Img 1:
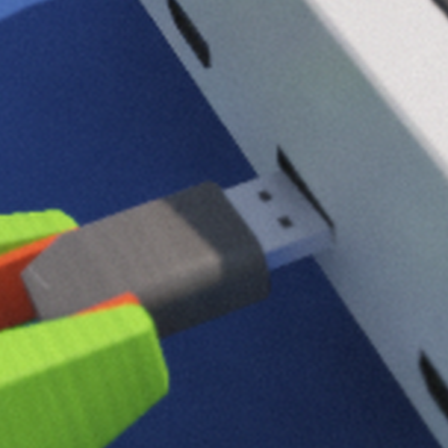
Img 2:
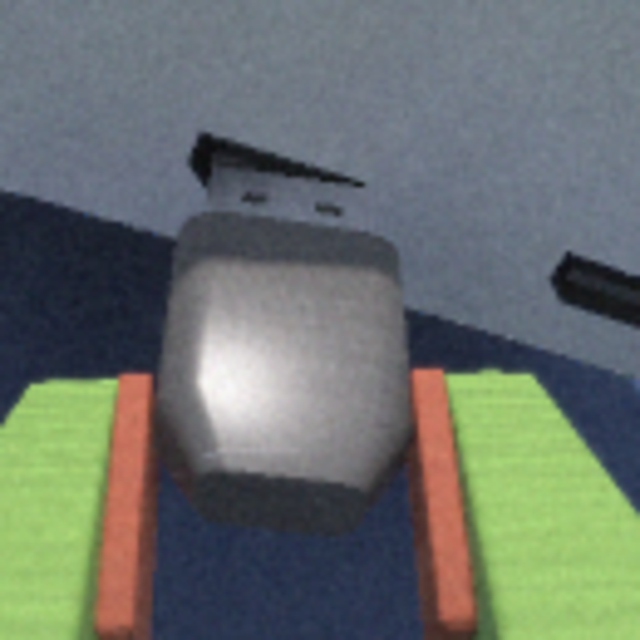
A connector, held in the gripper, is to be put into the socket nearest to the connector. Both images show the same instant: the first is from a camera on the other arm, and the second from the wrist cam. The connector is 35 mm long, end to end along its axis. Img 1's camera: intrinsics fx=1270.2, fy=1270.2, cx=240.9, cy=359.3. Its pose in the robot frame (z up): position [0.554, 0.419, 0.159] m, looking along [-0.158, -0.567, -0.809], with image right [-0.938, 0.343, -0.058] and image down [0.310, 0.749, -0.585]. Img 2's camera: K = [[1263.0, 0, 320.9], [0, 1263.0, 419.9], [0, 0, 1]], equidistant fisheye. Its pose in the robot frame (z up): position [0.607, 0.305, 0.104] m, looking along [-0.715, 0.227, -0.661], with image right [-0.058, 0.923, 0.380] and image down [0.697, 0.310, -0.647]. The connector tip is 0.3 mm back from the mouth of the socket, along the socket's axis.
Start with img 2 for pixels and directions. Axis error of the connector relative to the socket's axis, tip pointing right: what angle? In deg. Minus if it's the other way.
1
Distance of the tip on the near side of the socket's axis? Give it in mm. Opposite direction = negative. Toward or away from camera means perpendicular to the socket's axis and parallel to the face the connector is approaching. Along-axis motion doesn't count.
-1
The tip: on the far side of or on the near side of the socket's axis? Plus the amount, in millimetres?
Far side, 1 mm
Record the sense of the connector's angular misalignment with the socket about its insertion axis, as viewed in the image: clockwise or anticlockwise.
anticlockwise
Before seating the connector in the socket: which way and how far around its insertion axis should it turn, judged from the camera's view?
clockwise 12°
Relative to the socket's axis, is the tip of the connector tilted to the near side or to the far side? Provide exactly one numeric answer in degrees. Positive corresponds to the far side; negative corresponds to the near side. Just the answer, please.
1
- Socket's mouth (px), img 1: (304, 198)
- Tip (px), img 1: (309, 212)
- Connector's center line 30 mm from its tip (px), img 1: (77, 297)
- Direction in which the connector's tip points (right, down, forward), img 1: [0.91, -0.36, 0.20]
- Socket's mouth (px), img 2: (272, 182)
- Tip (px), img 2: (288, 196)
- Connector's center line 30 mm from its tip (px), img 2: (281, 448)
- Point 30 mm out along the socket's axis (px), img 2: (270, 435)
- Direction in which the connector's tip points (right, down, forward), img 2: [0.00, -0.71, 0.70]
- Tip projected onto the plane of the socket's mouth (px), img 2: (288, 194)
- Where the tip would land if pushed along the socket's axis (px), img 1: (311, 211)
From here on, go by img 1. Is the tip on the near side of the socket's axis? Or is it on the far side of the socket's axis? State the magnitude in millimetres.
Near side, 1 mm
